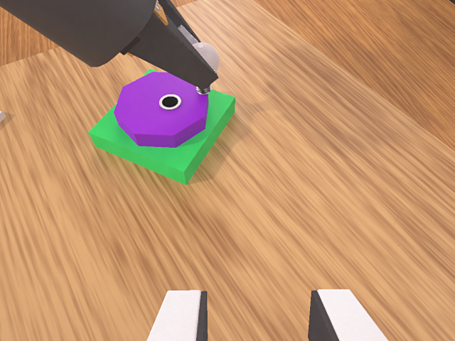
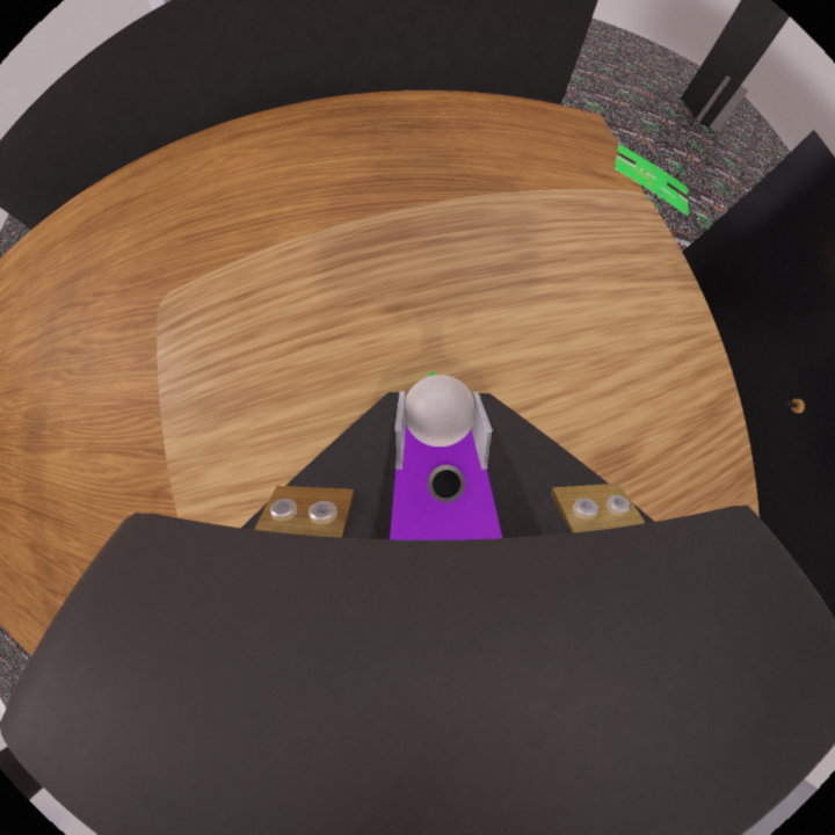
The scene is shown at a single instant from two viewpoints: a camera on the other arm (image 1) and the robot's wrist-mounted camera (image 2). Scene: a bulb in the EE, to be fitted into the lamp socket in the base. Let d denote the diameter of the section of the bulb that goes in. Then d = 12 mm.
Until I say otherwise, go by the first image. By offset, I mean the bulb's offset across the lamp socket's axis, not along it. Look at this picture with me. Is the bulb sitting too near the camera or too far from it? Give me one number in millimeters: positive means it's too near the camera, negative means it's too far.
-8.9 mm

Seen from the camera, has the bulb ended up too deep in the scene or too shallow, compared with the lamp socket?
Too deep

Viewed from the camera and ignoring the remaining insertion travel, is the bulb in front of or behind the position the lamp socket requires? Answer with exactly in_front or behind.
behind

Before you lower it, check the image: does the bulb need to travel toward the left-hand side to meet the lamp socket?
Yes

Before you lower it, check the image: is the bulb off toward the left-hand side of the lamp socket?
No
